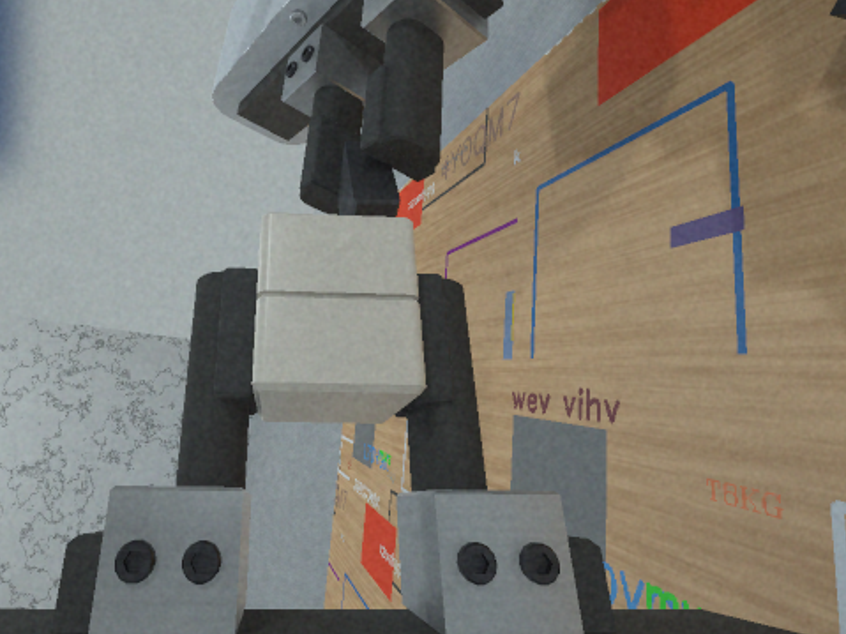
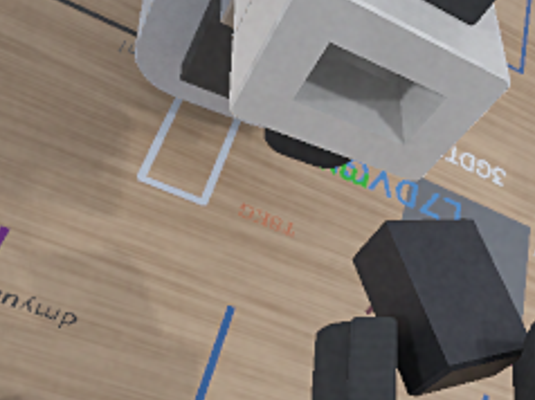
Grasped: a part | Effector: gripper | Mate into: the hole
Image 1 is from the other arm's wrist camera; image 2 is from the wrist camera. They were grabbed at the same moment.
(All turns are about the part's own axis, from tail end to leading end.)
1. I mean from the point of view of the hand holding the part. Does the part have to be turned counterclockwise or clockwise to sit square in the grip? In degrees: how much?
34° counterclockwise
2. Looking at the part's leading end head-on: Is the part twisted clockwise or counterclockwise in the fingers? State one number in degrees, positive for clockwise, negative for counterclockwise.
-34
